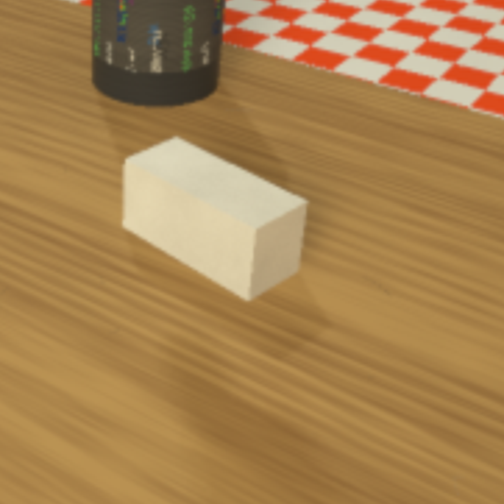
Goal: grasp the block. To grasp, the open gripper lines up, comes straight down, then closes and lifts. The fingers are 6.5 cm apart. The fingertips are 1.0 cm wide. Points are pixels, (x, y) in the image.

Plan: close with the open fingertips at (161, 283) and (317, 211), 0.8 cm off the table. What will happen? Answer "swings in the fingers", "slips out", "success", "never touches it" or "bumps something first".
success
